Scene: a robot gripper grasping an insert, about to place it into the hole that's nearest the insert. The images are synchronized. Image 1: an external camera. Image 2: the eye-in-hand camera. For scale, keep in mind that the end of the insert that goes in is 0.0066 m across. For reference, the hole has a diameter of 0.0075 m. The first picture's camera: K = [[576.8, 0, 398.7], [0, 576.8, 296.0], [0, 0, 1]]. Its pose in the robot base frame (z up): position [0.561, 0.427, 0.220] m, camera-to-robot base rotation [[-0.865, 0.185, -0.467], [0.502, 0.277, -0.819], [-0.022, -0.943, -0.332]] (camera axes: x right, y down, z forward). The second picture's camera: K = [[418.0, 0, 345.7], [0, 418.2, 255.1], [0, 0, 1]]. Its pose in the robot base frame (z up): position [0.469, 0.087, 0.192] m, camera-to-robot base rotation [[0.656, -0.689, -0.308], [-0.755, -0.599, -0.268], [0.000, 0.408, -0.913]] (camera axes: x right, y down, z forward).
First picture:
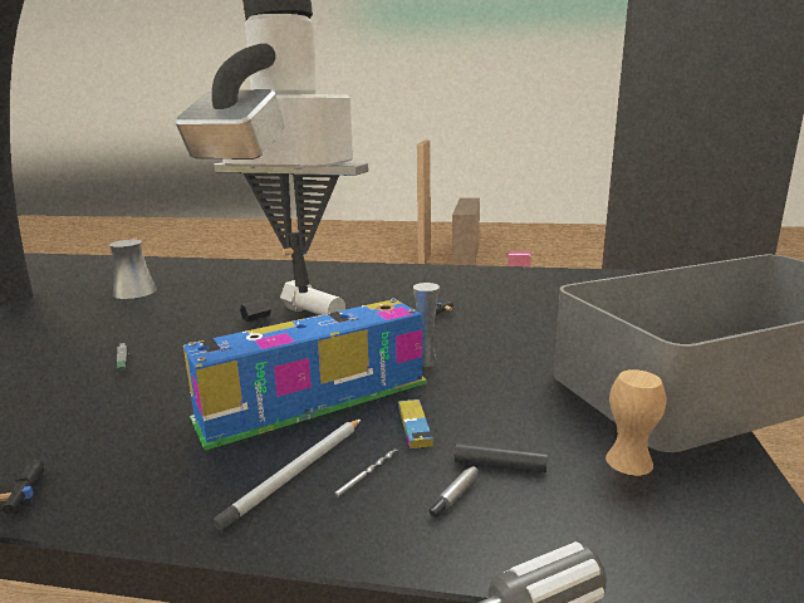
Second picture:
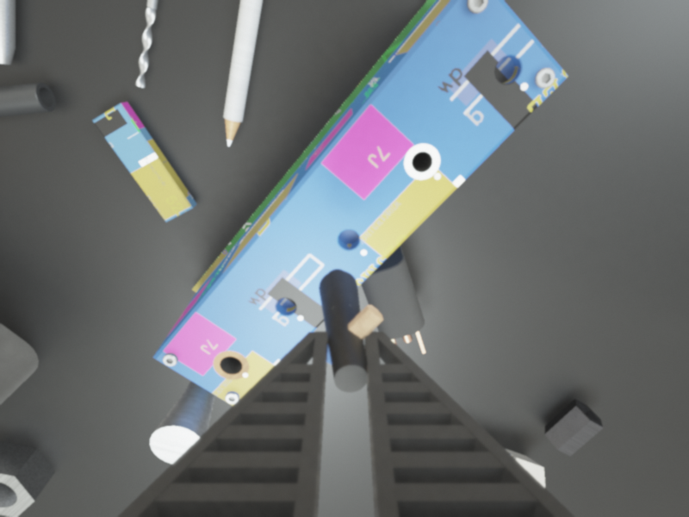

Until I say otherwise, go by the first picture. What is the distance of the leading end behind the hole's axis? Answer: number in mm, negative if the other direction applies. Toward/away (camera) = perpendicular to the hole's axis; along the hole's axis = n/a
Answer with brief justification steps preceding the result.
The first picture: leading end at [303, 292], hole at [301, 326]
The second picture: leading end at [337, 278], hole at [348, 240]
Let g be the gap along the axis, d the offset away from the first picture's camera, and s the offset to the right in the first picture
s ≈ 3.6 mm
In the first picture it looks 24.4 mm out along the axis: 0.93 g + 0.37 d = 24.4
In the second picture it looks 10.9 mm out along the axis: 0.37 g + 0.81 d + 0.44 s = 10.9
Solving: g = 26.5 mm, d = -0.6 mm
So: -0.6
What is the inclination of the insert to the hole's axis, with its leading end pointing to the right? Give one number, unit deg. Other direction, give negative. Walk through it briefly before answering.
Leading end at [303, 292]
30 mm back along its center line: [296, 251]
If it were straight, that would be at [300, 251]
The difference has a component of 3.6 px to the left
At about 1.45 px/mm, that's 3.6 / 1.45 = 2.5 mm
Its back end leans asin(2.5 / 30) = 5° that way, so its leading end points to the right
So: 5
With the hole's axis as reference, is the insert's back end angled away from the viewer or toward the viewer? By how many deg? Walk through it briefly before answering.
If it were straight, the insert would be seen about 72° from end-on
It's seen about 73° from end-on
Its back end leans 73 - 72 = 1° away from the viewer, so its leading end points toward the viewer
So: away, 1°
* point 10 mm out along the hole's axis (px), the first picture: [300, 313]
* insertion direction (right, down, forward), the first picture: [0.02, 0.94, 0.33]
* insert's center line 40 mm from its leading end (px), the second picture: [349, 368]
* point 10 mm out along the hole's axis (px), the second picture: [349, 251]
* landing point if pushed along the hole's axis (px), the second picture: [338, 243]
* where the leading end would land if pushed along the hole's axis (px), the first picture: [306, 326]
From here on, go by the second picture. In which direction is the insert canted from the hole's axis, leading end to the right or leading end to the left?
left
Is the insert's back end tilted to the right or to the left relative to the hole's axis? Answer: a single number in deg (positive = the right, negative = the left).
5
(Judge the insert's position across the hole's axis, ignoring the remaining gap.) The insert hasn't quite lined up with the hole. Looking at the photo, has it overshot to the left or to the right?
It has overshot to the left.
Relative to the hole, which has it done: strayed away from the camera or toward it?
away
